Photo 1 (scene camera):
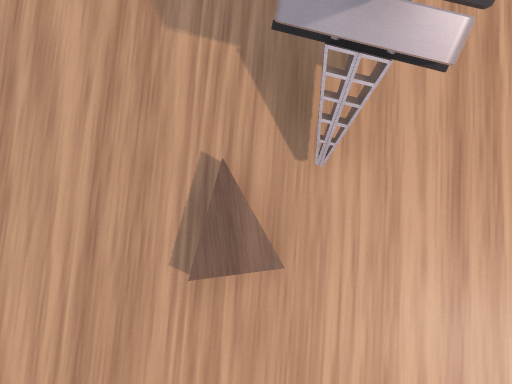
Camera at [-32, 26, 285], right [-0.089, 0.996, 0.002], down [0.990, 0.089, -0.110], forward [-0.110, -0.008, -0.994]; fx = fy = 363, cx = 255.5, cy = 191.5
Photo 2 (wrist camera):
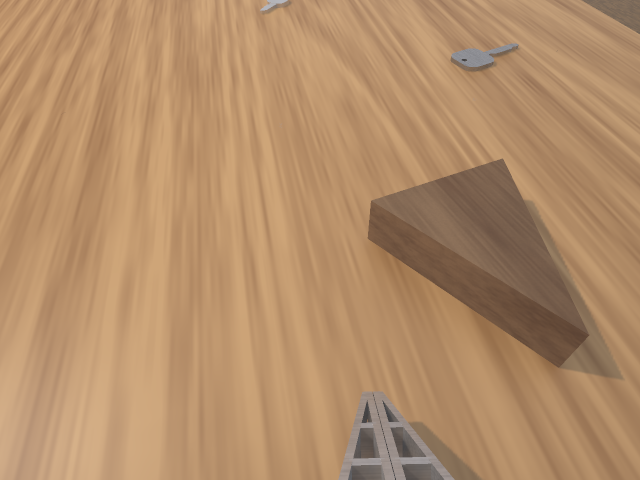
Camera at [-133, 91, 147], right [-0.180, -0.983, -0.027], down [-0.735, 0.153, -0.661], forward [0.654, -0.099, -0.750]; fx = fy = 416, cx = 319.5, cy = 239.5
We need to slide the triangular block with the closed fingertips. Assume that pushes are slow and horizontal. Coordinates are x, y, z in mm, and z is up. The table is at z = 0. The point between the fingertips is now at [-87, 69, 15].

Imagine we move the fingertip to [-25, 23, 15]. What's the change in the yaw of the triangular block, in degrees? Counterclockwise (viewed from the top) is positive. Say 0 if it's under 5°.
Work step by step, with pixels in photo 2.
The push goes from [372, 399] to [440, 233].
In photo 2, it goes mostly up.
The center of mass is at [471, 239]. Projected to the push's height, it's at [473, 234].
The push's line passes left of the center of mass.
Pushing up, left of the center of mass, turns it clockwise.
Answer: -16

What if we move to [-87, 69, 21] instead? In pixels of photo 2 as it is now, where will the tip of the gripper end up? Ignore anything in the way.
[373, 391]

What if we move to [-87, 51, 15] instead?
[429, 387]
